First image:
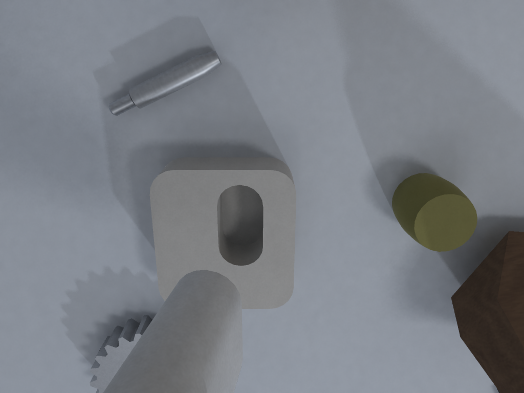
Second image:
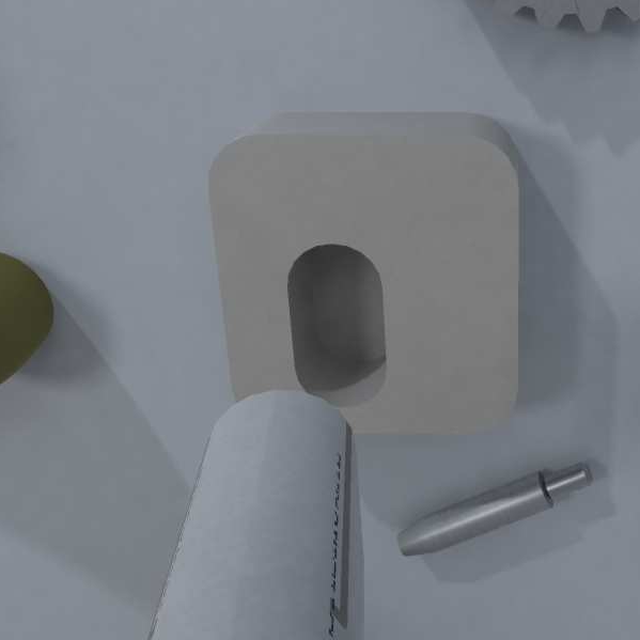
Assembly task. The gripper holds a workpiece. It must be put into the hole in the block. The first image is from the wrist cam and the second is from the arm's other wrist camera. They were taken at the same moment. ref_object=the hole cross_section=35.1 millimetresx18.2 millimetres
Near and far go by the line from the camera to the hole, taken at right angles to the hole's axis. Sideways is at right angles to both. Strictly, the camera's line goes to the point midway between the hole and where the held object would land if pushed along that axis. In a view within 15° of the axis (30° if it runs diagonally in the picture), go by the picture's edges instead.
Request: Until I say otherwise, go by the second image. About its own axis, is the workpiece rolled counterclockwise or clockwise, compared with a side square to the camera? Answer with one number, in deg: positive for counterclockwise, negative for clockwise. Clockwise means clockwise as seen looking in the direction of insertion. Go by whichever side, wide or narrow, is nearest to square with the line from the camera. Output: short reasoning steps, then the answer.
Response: Across its tip, its midline runs from (226, 511) to (350, 499)
Square to the camera, that would run from (226, 501) to (350, 508)
So it's rolled about 11° counterclockwise
Final answer: 11
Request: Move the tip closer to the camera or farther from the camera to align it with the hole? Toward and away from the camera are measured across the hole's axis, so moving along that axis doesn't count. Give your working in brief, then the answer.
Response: The second image: tip at (289, 505), hole at (337, 328)
The first image: tip at (210, 325), hole at (240, 226)
Let g be the gap along the axis, d the offset away from the second image's camera, and s the offset to the right in the second image
s ≈ 3.4 mm
In the second image it looks 23.0 mm out along the axis: 0.47 g + 0.88 d - 0.02 s = 23.0
In the first image it looks 27.1 mm out along the axis: 0.4 g - 0.88 d - 0.25 s = 27.1
Solving: g = 58.6 mm, d = -5.1 mm
Final answer: Farther
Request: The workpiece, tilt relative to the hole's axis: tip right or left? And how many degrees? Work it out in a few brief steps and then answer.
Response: Tip at (289, 505)
20 mm back along its center line: (274, 622)
If it were straight, that would be at (243, 623)
The difference has a component of 27.8 px right
At about 9.46 px/mm, that's 27.8 / 9.46 = 2.9 mm
Its back end leans asin(2.9 / 20) = 8° that way, so its tip points left
Final answer: 8 deg left
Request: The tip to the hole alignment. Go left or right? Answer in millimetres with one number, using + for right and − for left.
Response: -3.4
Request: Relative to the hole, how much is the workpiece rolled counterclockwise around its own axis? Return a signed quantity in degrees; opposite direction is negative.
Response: 0
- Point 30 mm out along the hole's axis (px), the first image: (235, 262)
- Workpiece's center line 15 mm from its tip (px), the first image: (192, 365)
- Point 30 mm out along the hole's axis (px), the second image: (302, 409)
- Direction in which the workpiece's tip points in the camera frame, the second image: [-0.16, -0.32, 0.93]
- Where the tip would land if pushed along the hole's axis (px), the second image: (363, 313)
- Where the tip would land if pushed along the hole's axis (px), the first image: (227, 234)
